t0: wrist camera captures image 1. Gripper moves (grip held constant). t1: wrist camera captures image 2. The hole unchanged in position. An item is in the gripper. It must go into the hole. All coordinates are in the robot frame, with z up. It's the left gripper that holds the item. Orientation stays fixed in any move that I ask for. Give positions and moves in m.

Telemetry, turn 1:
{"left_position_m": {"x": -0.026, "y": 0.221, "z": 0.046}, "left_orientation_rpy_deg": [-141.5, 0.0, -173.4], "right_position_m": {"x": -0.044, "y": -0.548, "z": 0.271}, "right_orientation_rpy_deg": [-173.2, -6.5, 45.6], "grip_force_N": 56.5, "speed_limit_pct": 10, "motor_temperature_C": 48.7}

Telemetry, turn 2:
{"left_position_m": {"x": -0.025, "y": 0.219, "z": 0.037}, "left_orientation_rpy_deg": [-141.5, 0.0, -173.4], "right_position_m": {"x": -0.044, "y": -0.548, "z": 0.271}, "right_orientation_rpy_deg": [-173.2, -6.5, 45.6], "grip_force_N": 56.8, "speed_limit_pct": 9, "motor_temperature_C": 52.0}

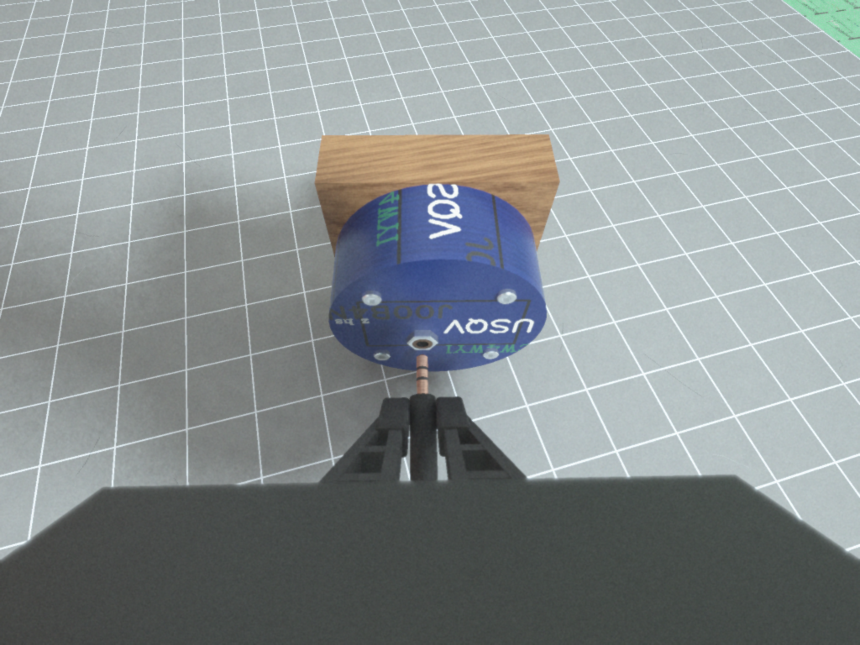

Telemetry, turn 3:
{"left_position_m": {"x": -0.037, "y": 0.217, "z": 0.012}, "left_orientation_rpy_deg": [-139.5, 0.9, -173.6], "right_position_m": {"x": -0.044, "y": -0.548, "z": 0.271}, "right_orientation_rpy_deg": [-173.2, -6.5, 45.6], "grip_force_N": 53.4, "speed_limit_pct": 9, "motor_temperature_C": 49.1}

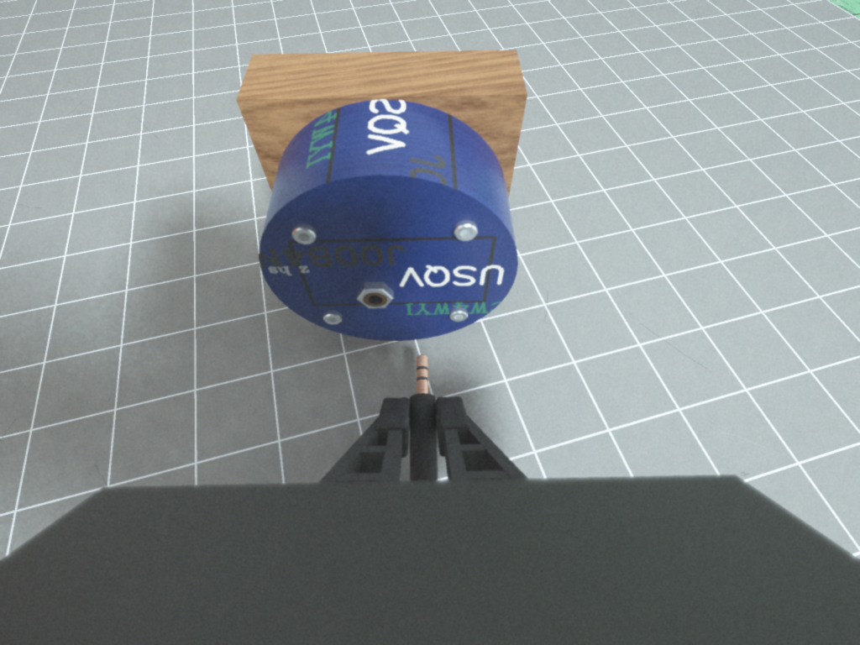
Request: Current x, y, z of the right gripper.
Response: {"x": -0.044, "y": -0.548, "z": 0.271}
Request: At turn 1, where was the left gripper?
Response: {"x": -0.026, "y": 0.221, "z": 0.046}
